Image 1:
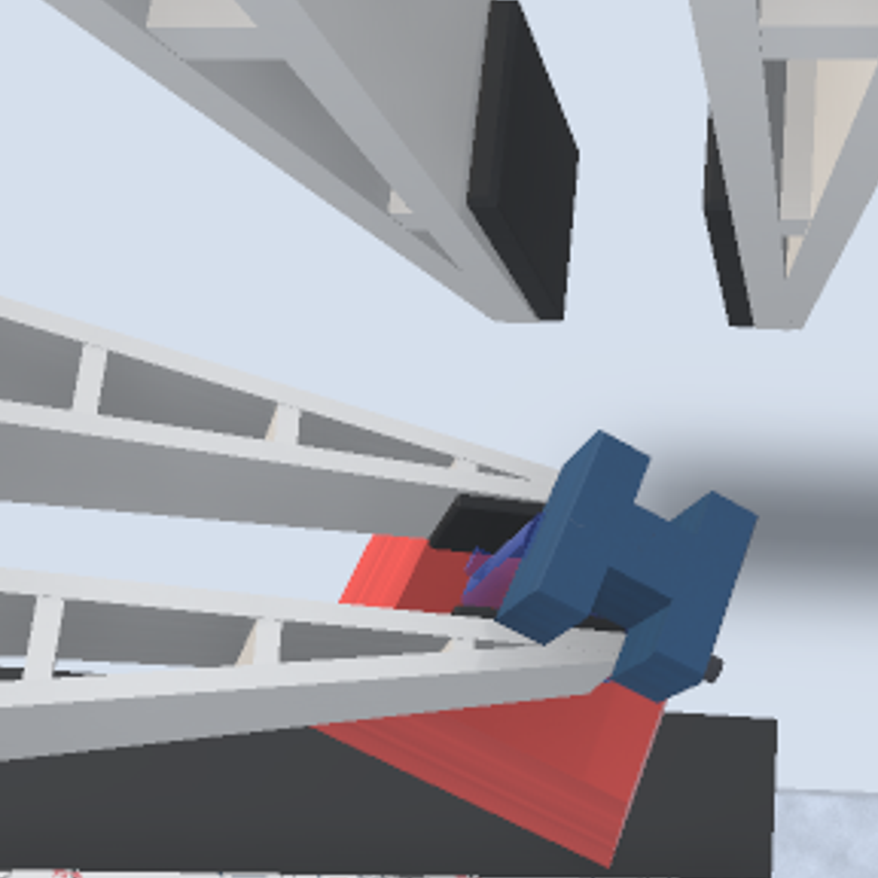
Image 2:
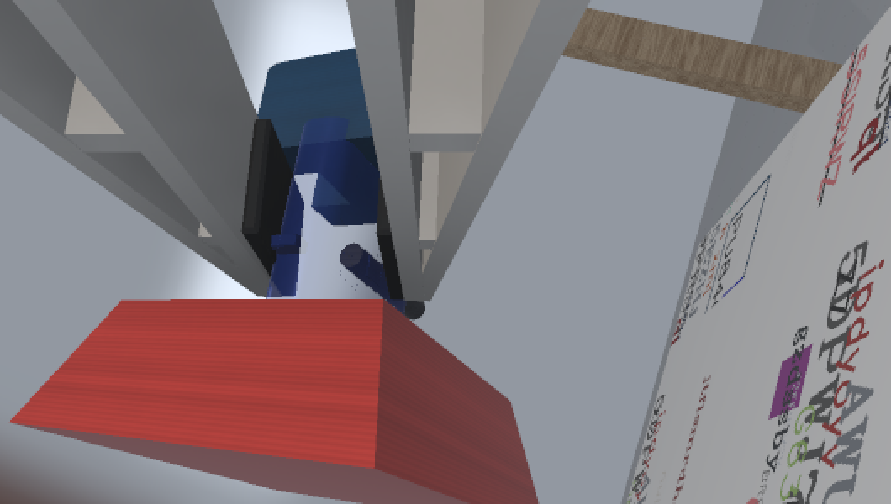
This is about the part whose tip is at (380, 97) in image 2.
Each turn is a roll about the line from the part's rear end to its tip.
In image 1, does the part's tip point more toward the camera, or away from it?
toward
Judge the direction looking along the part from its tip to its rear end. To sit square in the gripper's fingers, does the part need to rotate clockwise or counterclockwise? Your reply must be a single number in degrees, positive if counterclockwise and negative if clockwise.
22
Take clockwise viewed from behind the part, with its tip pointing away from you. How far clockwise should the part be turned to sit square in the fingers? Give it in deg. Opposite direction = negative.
22
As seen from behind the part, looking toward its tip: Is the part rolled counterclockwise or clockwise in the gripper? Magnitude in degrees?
counterclockwise, 22°
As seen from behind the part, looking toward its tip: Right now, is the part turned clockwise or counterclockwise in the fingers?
counterclockwise
